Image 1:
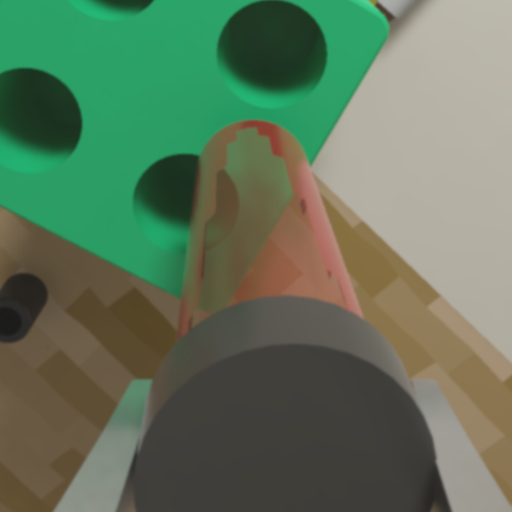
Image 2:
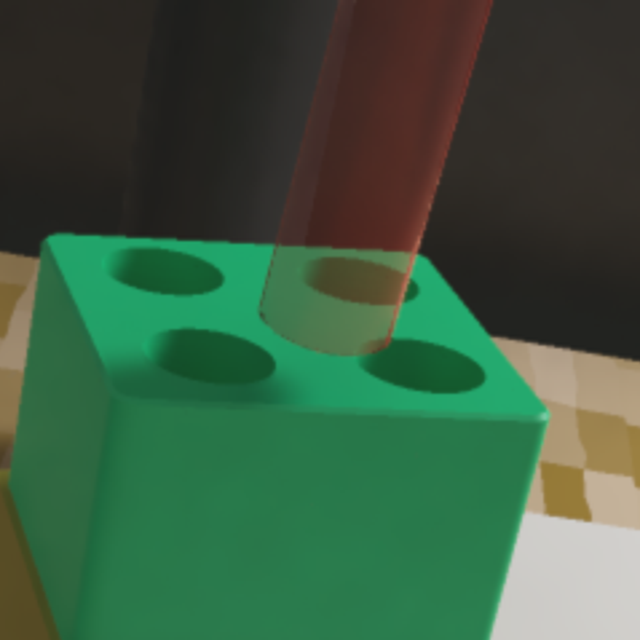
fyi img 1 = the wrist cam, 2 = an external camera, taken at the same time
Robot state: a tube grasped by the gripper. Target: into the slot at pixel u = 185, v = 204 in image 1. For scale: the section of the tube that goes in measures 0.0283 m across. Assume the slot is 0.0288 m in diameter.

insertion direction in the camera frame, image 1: [0.00, -0.19, 0.98]
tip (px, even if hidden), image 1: [252, 173]

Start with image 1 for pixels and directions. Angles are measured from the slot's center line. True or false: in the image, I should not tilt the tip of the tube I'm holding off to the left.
True

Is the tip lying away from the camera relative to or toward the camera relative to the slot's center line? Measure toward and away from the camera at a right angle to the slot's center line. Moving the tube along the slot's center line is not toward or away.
toward
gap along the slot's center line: 12.0 mm
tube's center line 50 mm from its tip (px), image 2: [386, 102]
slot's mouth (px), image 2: [209, 355]

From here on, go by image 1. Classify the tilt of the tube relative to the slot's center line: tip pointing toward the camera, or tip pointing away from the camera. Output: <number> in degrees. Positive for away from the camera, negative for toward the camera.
2

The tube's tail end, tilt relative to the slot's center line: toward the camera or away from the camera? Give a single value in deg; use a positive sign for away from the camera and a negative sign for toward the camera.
-2
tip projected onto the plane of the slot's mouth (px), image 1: [254, 159]
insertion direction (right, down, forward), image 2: [-0.10, 0.85, 0.51]
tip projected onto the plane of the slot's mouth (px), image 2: [312, 379]
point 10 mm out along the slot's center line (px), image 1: [181, 218]
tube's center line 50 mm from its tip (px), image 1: [261, 253]
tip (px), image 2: [323, 327]
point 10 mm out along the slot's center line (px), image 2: [217, 312]

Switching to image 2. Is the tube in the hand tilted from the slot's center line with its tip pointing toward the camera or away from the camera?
away

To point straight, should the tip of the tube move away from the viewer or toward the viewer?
toward

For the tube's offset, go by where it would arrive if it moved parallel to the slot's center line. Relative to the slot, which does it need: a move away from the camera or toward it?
away

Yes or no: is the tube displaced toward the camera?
Yes

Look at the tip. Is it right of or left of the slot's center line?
right
